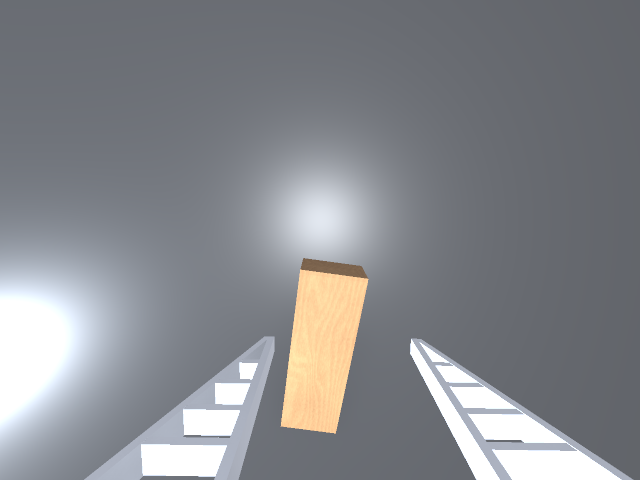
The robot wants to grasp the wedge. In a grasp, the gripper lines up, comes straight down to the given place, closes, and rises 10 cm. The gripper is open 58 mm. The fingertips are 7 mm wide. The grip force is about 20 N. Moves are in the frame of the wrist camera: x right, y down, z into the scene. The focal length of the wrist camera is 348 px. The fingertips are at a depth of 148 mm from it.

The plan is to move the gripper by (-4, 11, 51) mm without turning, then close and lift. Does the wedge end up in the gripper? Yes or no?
Yes

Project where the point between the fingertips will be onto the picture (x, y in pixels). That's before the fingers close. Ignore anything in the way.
(329, 336)
